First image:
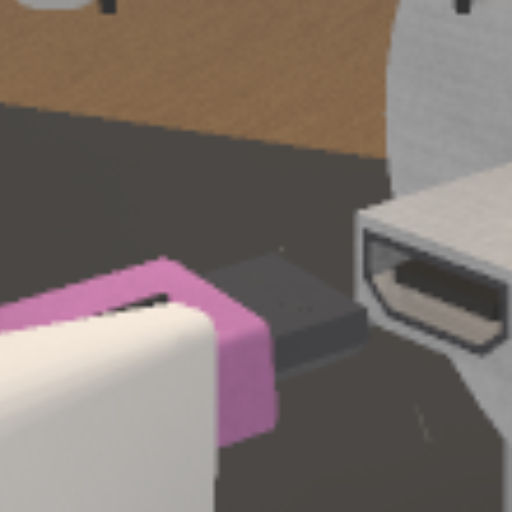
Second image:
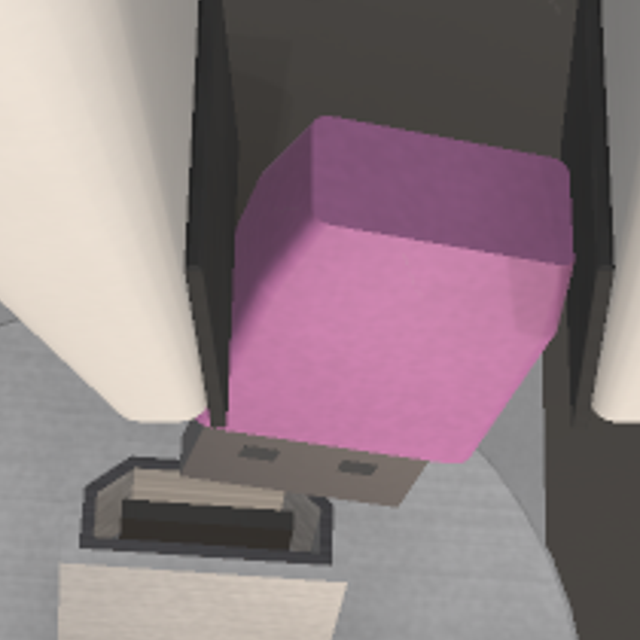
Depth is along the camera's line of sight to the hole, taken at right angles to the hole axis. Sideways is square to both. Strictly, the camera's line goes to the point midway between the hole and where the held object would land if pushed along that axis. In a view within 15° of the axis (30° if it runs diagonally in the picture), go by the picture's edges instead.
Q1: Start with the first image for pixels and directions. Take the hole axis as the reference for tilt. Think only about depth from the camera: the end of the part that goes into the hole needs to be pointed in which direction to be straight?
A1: Away from the camera

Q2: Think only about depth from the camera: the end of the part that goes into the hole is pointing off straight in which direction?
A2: Toward the camera

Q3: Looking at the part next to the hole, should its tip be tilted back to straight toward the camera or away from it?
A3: Its tip should be tilted back away from the camera.

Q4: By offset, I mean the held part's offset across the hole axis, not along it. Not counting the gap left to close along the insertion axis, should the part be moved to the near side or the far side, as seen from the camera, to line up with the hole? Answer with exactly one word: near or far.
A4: near

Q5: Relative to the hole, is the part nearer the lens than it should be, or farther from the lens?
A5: Farther

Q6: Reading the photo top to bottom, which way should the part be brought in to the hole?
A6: Toward the bottom
